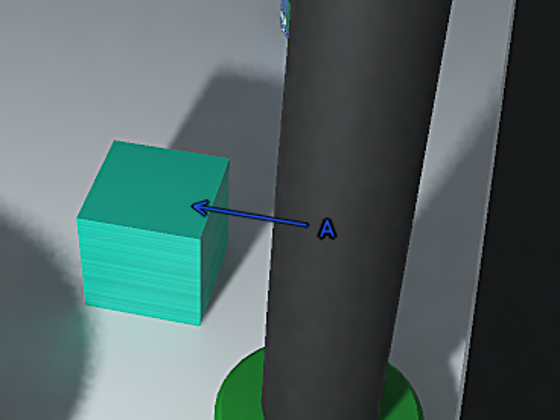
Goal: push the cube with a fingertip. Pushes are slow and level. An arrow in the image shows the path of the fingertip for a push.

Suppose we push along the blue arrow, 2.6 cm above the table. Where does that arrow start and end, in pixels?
From [306, 225] to [193, 206]

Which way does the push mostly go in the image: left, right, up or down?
left

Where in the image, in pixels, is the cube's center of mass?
[156, 232]

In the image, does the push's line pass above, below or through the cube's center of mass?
Above it

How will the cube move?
It slides, and turns counterclockwise by about 30° (seen from above).
